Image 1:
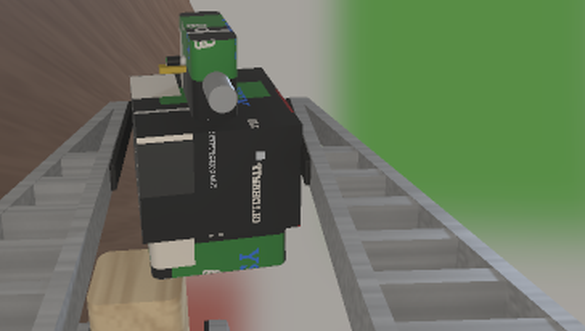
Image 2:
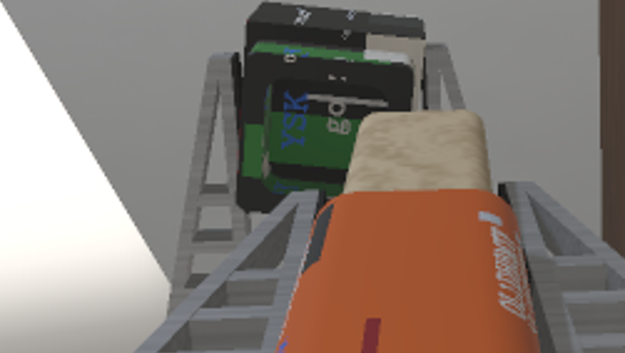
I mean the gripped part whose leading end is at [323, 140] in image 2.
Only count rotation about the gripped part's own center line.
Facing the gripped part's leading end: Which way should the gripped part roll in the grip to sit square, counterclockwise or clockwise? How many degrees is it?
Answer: Counterclockwise, 8°
